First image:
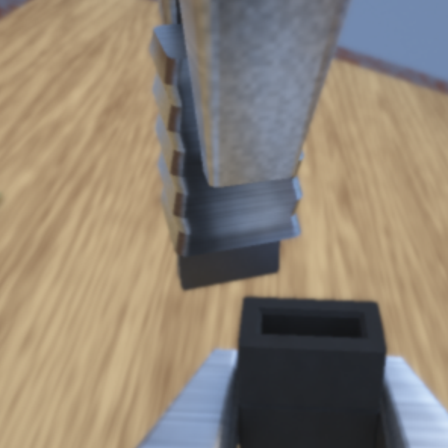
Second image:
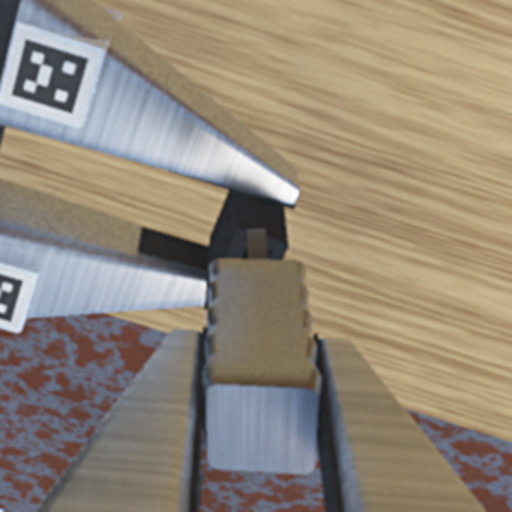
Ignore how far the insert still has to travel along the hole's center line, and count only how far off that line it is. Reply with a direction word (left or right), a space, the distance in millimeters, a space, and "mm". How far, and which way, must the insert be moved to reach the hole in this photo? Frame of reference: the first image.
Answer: right 11.8 mm

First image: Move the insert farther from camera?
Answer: Yes

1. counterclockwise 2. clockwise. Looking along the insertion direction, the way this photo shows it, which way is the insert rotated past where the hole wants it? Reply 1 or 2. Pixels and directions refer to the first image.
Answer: 1

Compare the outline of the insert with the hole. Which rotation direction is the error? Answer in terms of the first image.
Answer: Counterclockwise

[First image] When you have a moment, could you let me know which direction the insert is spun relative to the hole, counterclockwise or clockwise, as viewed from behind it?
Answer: Counterclockwise
